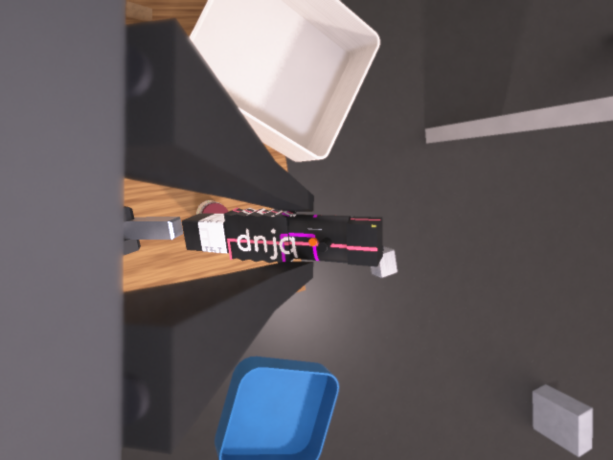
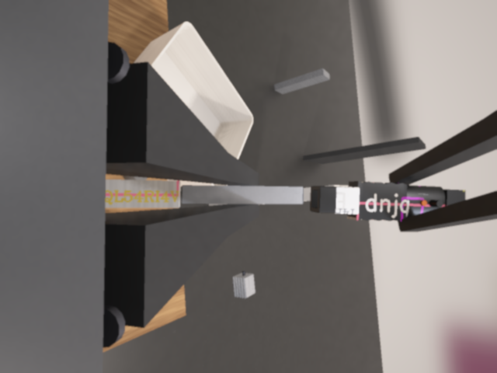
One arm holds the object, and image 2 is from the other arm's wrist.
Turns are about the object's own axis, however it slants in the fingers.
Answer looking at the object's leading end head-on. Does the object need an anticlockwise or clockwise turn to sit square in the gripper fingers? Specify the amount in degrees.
18° anticlockwise
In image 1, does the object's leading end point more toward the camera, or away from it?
Away
